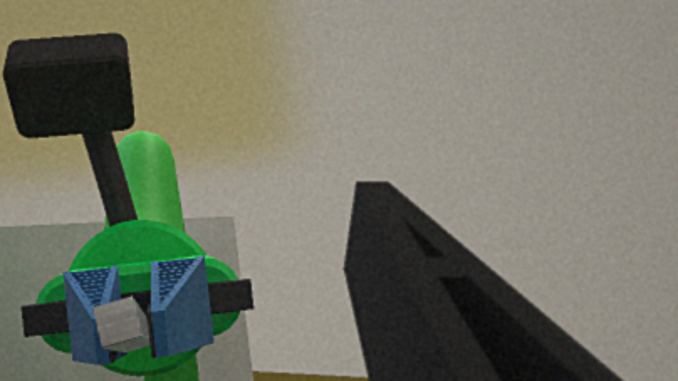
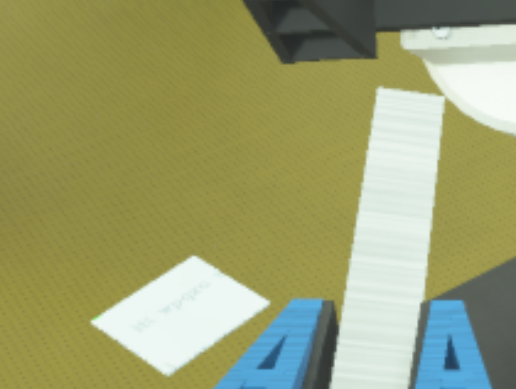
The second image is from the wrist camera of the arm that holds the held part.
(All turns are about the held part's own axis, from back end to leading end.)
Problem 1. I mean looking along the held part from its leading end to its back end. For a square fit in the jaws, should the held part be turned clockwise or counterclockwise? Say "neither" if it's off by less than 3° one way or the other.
Clockwise
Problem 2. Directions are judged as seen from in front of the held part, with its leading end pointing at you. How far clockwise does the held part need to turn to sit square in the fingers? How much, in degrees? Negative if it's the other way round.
9
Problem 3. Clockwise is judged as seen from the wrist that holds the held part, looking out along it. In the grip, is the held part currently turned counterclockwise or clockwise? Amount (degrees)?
Clockwise, 9°
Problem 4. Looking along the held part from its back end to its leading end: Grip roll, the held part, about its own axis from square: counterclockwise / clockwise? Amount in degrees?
Clockwise, 9°
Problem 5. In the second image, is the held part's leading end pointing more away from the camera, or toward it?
Away
